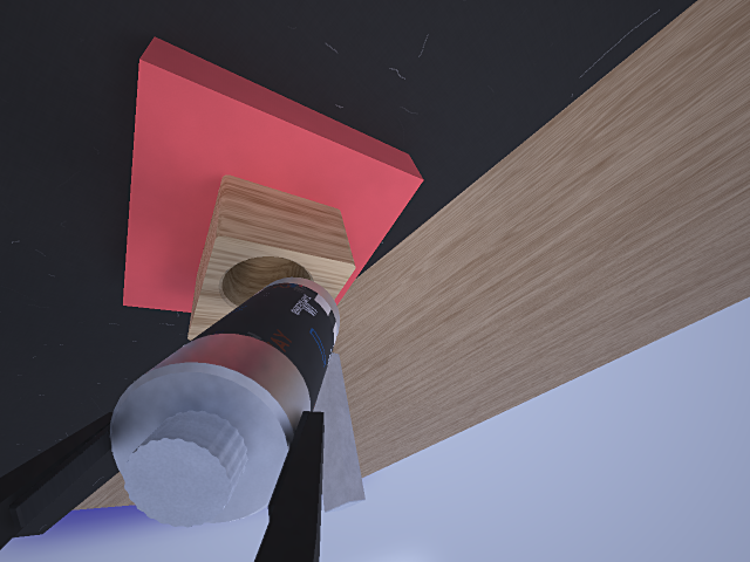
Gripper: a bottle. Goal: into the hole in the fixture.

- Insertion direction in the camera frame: [-0.24, -0.74, 0.63]
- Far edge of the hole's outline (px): [271, 313]
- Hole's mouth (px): [268, 288]
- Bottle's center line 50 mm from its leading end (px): [273, 351]
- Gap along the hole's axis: 32.7 mm
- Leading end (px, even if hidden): [296, 319]
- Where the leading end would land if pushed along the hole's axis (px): [293, 282]
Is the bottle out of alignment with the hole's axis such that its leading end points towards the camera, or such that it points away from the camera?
Away
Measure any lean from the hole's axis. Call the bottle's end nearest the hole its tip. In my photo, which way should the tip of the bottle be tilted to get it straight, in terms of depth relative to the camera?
Toward the camera
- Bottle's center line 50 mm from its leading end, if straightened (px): [303, 390]
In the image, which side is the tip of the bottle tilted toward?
Right
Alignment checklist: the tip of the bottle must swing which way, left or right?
left
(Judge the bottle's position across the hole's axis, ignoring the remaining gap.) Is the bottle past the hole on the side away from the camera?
No
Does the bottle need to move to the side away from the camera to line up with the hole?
Yes
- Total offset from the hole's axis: 18.1 mm
